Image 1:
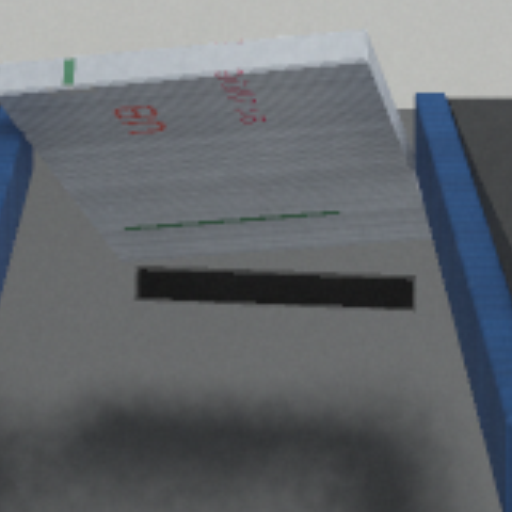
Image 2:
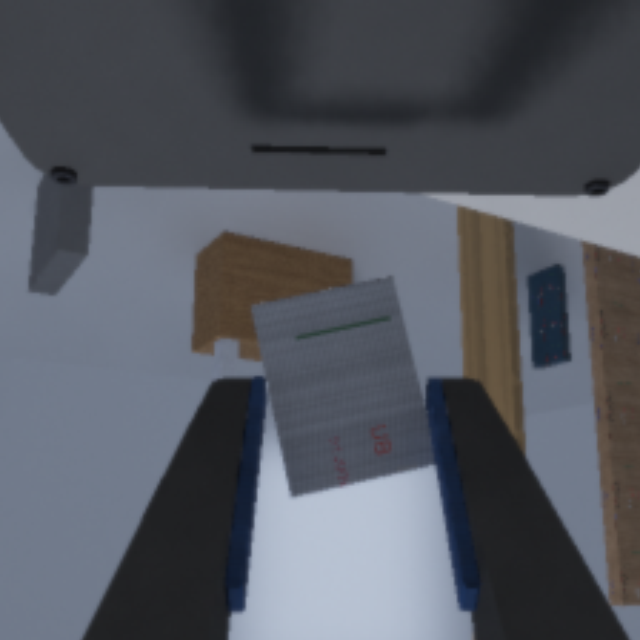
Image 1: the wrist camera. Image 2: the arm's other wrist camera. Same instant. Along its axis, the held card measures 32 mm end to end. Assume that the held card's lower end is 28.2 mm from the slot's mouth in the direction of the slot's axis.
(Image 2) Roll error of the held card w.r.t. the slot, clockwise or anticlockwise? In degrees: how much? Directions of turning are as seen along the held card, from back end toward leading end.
2.0° anticlockwise
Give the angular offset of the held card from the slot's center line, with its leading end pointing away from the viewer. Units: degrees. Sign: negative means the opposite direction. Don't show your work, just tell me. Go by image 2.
-1.0
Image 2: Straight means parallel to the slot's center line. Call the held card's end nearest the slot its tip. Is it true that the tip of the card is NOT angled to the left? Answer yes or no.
no
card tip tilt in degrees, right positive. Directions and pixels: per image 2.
-12.7
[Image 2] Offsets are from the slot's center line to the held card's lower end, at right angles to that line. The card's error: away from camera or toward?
Toward the camera.
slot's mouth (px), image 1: (275, 288)
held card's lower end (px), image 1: (277, 237)
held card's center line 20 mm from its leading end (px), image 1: (219, 135)
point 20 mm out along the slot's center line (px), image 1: (280, 210)
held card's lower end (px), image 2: (321, 291)
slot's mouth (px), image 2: (319, 150)
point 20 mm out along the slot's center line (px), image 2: (319, 255)
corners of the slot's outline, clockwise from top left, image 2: (251, 145), (387, 149), (386, 155), (252, 152)
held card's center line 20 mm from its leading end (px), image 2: (348, 408)
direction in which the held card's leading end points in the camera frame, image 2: [-0.22, -0.95, 0.20]
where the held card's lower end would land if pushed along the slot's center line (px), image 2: (322, 137)
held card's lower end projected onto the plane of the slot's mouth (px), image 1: (270, 344)
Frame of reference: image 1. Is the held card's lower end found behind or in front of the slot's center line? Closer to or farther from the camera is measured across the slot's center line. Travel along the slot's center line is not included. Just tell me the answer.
in front
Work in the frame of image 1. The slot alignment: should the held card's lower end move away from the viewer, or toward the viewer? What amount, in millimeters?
5 mm away
